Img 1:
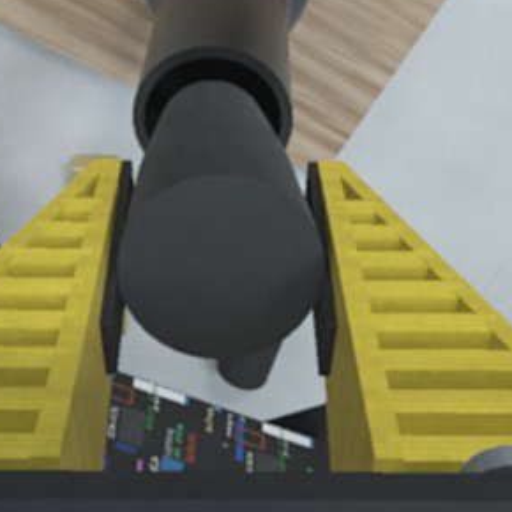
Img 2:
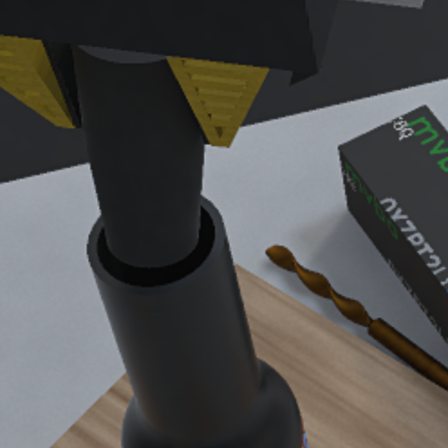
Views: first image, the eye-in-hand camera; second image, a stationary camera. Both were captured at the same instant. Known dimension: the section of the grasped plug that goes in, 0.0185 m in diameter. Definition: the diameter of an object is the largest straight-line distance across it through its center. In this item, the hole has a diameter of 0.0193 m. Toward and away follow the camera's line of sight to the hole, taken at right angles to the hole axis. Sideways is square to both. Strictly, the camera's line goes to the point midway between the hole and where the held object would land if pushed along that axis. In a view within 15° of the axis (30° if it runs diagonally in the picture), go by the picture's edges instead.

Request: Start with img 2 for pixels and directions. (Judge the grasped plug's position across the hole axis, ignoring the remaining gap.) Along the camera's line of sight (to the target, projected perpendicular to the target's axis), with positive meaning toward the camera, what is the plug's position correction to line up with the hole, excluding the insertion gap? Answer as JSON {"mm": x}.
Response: {"mm": -0.7}
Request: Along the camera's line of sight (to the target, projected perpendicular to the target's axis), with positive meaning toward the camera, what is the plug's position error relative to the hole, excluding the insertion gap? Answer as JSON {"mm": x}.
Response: {"mm": 0.7}
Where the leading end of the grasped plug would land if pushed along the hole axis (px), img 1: [212, 126]
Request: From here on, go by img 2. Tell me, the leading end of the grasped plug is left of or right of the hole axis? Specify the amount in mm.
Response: Left, 0.4 mm
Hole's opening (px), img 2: [156, 239]
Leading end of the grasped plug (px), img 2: [153, 237]
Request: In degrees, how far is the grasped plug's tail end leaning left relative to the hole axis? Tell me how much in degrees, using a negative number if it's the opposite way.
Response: -9
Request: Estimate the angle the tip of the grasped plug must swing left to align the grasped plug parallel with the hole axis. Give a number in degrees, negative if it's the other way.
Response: -9
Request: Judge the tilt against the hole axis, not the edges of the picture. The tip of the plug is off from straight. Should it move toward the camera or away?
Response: away
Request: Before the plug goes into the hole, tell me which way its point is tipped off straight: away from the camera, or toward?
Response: Toward
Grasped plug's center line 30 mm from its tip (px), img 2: [142, 91]
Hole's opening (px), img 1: [212, 121]
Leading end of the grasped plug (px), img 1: [212, 132]
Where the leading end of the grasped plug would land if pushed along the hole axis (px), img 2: [154, 243]
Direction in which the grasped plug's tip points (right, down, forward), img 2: [-0.09, 0.78, 0.62]
